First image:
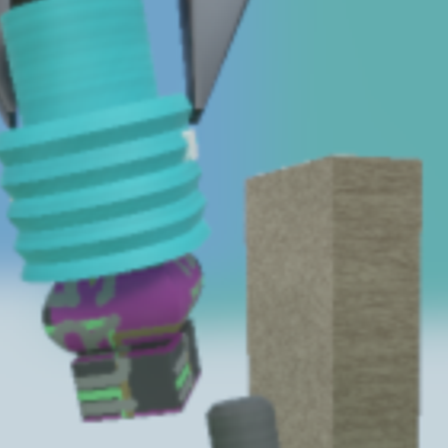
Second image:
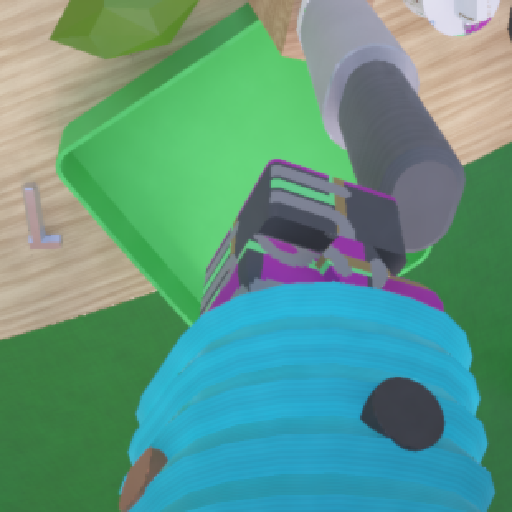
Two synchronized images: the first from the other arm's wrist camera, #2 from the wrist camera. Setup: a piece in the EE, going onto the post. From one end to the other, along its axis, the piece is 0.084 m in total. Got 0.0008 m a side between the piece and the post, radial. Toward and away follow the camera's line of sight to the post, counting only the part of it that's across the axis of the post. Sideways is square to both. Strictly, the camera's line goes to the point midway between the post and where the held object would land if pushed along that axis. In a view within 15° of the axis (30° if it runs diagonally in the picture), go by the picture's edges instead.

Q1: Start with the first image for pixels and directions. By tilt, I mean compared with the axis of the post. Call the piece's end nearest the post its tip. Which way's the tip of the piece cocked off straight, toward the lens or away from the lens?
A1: Away
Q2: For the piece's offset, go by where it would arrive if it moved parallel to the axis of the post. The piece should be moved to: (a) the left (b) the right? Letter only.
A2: b
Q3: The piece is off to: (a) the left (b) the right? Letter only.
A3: a
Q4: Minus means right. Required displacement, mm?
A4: -21 mm
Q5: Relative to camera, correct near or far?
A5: Far
